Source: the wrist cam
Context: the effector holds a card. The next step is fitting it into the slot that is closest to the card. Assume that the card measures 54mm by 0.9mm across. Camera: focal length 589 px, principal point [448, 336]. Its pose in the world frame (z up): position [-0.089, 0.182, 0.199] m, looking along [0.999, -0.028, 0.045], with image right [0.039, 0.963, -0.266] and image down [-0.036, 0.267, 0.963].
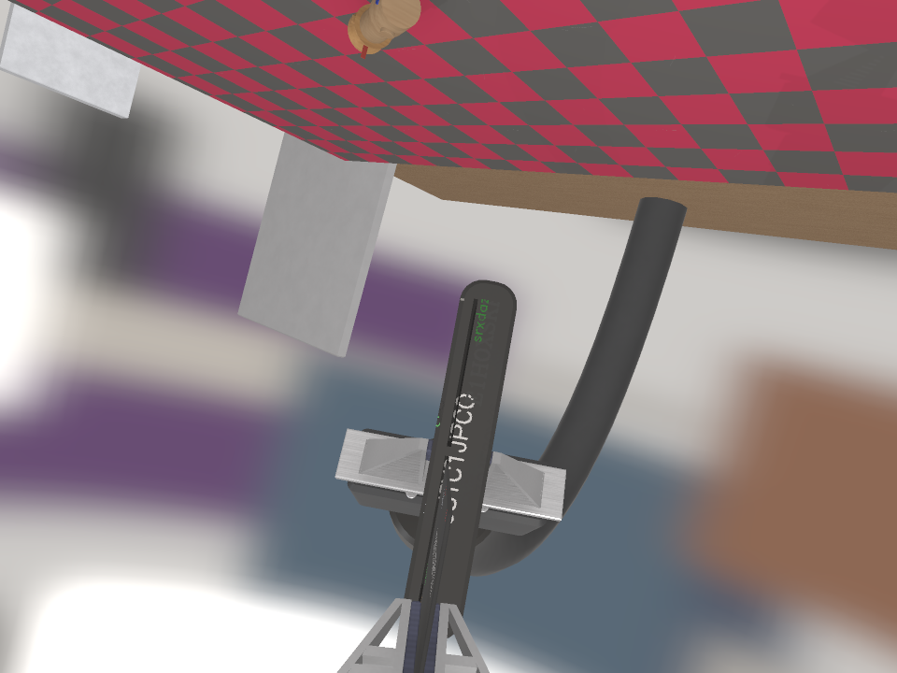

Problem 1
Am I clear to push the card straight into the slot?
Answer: Yes. It's lined up and straight, so push it straight in.
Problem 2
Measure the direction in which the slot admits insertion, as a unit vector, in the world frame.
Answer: [0.99, 0.00, 0.16]
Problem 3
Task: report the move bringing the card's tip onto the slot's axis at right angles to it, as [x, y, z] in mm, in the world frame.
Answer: [0.0, -0.1, -0.1]
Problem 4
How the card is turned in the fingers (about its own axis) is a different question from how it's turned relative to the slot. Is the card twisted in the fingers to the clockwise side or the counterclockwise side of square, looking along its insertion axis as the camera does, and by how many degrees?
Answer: the clockwise side, 4 degrees
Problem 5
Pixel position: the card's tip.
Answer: [431, 551]
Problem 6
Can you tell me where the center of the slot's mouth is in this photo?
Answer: [432, 533]
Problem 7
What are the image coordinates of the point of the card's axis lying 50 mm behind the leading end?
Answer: [426, 605]
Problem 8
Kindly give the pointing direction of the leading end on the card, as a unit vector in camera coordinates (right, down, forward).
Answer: [-0.01, 0.12, 0.99]
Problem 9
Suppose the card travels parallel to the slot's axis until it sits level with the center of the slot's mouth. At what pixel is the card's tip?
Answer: [433, 533]
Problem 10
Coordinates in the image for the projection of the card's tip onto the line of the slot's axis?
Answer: [431, 551]
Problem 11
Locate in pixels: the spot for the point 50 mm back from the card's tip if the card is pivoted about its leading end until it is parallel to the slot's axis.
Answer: [425, 605]
